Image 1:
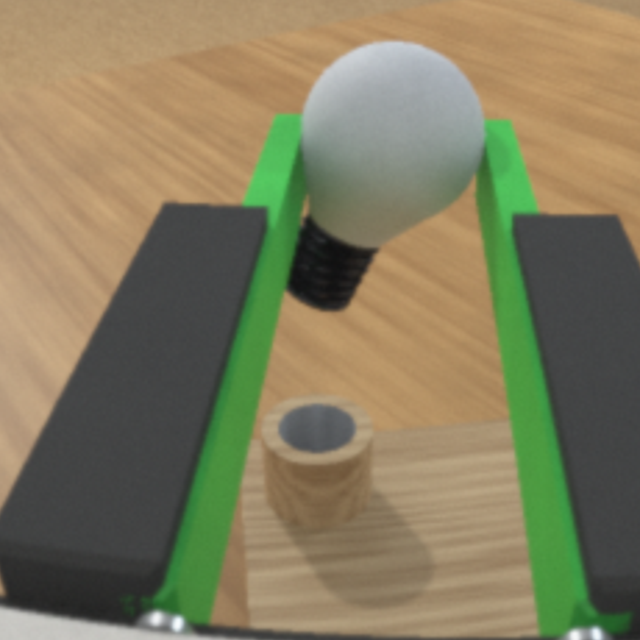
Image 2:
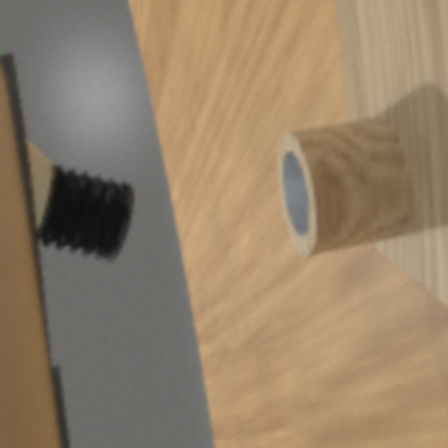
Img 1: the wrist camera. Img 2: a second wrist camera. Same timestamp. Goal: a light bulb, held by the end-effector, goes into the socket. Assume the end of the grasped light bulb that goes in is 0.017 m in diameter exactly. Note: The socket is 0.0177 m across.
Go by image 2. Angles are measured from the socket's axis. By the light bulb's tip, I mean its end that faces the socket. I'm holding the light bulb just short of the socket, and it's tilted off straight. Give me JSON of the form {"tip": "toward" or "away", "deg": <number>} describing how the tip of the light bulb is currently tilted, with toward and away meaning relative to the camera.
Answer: {"tip": "away", "deg": 10}
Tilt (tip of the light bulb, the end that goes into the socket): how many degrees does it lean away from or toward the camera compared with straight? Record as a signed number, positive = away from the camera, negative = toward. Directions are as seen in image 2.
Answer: 10°
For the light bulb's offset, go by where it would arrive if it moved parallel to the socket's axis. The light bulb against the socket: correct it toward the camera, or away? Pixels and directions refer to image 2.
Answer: toward the camera
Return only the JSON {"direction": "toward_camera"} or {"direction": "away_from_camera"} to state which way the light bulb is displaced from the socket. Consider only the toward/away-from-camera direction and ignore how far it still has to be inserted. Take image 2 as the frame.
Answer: {"direction": "away_from_camera"}
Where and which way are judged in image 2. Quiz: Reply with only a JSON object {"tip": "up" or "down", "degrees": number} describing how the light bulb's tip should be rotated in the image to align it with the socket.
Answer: {"tip": "up", "degrees": 23}
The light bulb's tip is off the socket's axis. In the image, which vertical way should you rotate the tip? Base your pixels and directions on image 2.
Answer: Up
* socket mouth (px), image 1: [317, 427]
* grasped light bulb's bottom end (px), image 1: [312, 288]
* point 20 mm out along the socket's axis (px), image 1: [316, 357]
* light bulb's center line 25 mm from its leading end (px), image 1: [364, 189]
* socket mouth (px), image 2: [295, 194]
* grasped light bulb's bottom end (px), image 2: [120, 223]
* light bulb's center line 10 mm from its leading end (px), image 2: [73, 211]
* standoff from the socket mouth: 36.1 mm
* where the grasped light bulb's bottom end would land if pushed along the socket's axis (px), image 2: [292, 193]
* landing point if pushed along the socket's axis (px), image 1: [314, 421]
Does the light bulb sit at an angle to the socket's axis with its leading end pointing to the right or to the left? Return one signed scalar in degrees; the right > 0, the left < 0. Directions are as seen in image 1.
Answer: -24
